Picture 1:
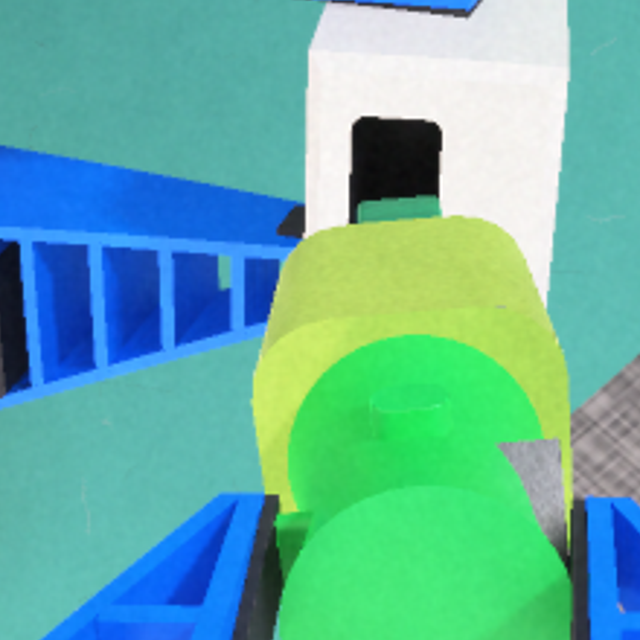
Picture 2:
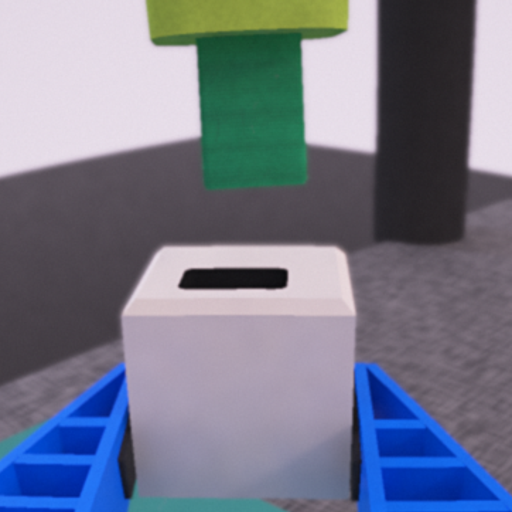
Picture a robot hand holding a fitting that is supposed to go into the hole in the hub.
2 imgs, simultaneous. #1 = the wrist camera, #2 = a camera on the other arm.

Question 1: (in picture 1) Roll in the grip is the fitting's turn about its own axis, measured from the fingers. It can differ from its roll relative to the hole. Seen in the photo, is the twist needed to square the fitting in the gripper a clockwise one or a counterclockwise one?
It's a clockwise twist.
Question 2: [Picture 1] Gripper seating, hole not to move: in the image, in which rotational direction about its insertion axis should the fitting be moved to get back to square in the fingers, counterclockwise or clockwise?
Clockwise
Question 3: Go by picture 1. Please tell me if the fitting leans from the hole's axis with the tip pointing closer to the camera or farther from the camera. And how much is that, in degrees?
farther, 3°
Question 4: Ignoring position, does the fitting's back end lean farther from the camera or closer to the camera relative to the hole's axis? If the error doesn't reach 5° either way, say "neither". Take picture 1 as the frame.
neither
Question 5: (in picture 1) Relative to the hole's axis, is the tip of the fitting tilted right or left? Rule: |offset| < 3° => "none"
left
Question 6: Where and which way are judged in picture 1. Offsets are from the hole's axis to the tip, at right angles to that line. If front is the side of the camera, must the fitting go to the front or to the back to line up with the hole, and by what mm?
To the front, 2.8 mm.
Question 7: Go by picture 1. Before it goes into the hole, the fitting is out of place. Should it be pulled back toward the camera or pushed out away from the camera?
Pulled back
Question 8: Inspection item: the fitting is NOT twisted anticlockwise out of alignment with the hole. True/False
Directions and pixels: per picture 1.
False
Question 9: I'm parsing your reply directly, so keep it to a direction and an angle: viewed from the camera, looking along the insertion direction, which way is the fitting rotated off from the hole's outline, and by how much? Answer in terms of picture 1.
counterclockwise 7°
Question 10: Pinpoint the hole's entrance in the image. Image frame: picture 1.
[394, 181]
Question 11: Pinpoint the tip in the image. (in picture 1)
[402, 256]
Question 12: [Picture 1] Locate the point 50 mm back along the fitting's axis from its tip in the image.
[418, 494]
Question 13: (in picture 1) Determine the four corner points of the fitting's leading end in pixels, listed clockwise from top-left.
[357, 202], [438, 195], [446, 309], [368, 316]
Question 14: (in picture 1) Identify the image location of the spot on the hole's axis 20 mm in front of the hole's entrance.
[379, 255]
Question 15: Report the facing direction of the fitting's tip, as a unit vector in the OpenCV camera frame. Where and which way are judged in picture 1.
[-0.09, -0.57, 0.82]
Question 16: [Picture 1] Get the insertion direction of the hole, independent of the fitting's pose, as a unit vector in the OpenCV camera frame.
[0.01, -0.60, 0.80]
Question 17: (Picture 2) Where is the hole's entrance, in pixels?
[234, 278]
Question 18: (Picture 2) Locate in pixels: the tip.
[254, 184]
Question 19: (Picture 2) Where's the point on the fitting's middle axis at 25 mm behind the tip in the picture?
[246, 14]
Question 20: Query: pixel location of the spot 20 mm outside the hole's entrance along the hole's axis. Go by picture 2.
[231, 145]
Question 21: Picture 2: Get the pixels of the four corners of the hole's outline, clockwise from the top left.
[185, 267], [288, 267], [287, 289], [175, 290]
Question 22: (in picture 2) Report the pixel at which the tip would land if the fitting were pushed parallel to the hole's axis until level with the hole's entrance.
[255, 273]
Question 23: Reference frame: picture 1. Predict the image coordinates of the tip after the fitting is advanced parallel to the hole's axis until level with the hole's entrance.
[411, 205]
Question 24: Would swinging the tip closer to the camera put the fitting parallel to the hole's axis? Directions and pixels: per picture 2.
no
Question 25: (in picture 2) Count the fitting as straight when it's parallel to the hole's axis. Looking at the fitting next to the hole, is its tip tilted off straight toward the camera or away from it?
Its tip is tilted off toward the camera.
